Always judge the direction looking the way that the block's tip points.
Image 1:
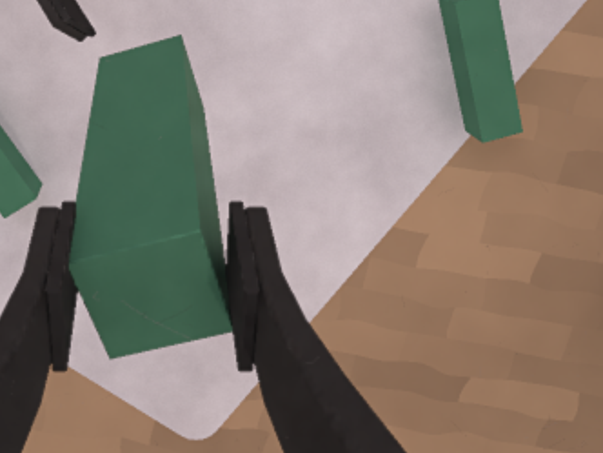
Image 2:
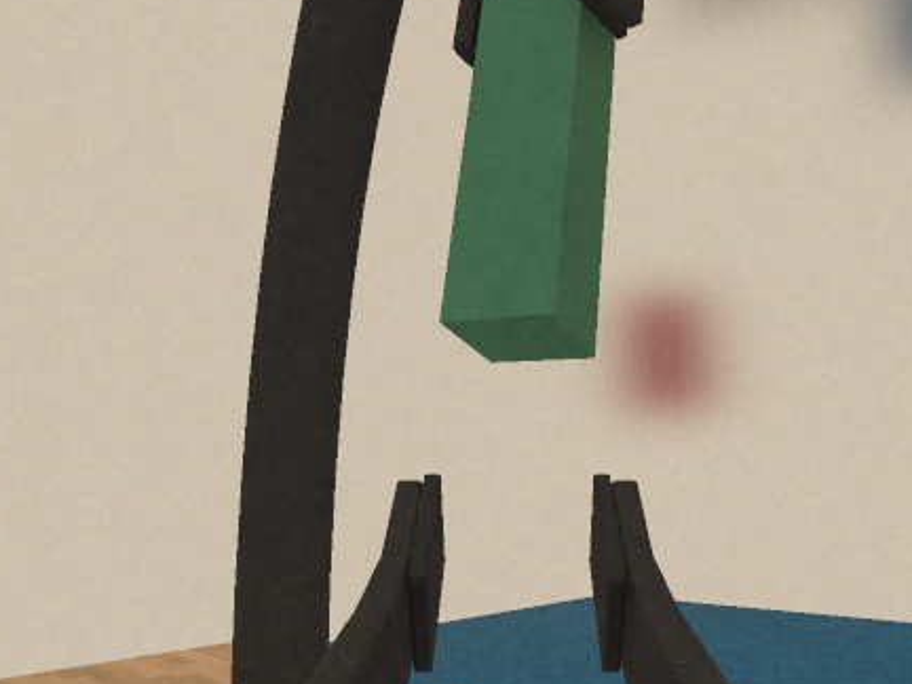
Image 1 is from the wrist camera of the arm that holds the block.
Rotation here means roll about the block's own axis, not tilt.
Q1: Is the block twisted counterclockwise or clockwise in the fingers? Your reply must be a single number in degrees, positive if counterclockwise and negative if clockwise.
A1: 17
